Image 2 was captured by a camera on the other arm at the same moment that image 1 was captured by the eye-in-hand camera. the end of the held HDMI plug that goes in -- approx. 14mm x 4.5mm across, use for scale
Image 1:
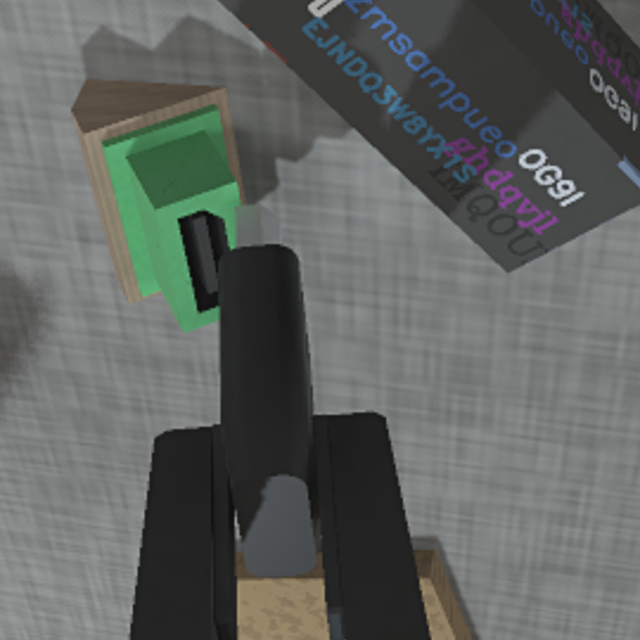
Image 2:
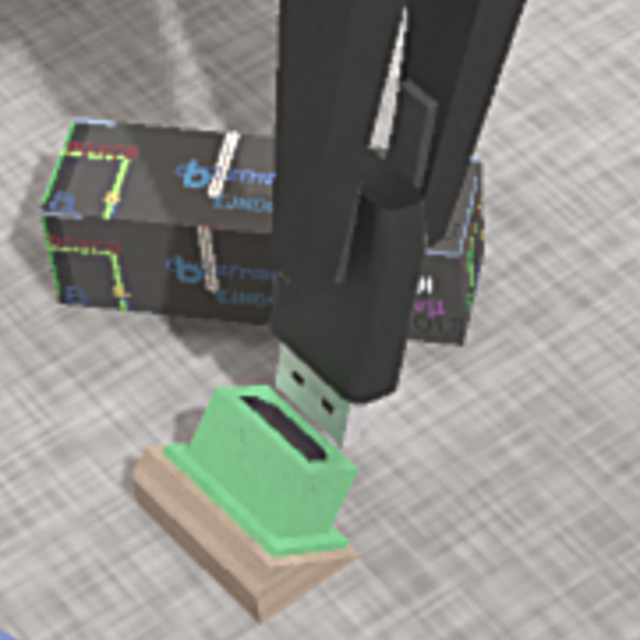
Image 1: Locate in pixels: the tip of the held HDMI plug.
(262, 250)
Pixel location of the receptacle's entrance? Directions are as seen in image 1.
(209, 260)
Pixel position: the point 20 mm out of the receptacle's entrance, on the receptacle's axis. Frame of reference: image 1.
(277, 379)
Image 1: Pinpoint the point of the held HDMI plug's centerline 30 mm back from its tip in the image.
(272, 463)
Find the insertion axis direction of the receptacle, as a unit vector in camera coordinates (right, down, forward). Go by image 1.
[-0.40, -0.66, 0.63]
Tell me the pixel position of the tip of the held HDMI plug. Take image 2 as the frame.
(322, 412)
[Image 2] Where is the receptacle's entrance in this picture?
(287, 428)
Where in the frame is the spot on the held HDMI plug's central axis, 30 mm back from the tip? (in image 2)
(356, 223)
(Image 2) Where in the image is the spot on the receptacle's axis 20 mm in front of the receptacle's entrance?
(350, 294)
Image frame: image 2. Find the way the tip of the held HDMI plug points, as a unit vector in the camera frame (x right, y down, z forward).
[-0.19, 0.73, 0.65]
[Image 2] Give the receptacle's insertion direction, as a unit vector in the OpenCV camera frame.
[-0.42, 0.81, 0.40]
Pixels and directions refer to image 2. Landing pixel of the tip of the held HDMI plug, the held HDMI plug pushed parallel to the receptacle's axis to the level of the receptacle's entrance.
(316, 424)
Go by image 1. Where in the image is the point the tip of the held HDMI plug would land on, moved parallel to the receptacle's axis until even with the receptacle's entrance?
(256, 240)
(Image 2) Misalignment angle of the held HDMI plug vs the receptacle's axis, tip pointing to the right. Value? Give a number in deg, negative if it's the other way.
11
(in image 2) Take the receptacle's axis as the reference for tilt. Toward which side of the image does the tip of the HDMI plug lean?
Right
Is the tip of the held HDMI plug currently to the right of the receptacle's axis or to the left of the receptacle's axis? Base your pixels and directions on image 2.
Right
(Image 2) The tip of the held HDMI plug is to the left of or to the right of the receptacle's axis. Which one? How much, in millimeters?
Right, 3.1 mm
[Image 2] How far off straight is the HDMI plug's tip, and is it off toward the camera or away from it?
17°, away from the camera
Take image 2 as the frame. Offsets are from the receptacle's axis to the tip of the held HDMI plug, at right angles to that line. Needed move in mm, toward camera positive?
4.8 mm
